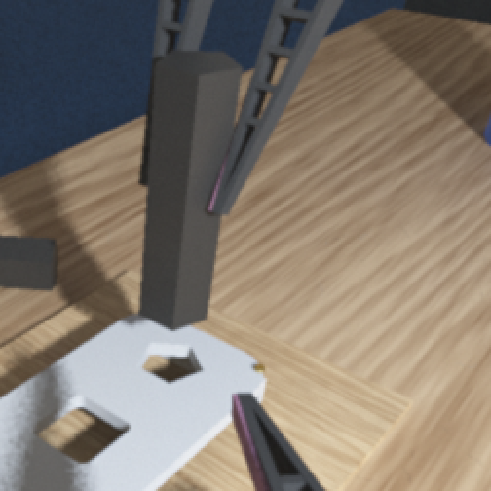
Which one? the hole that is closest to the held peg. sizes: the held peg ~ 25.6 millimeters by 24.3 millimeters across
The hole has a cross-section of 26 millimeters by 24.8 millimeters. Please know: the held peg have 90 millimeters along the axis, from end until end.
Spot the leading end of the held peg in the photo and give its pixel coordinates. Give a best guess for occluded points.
[172, 310]

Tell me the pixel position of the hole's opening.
[170, 361]

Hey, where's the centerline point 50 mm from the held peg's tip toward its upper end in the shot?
[185, 187]

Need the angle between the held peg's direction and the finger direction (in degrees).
21 deg

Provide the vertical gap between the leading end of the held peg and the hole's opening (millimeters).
21 mm

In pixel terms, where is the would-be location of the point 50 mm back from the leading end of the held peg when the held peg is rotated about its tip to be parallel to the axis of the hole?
[184, 187]

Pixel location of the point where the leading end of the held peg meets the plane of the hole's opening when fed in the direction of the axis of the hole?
[168, 355]

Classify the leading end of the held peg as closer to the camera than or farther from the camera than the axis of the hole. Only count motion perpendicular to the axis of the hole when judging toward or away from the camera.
farther

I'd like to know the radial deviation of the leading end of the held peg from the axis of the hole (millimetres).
4 mm
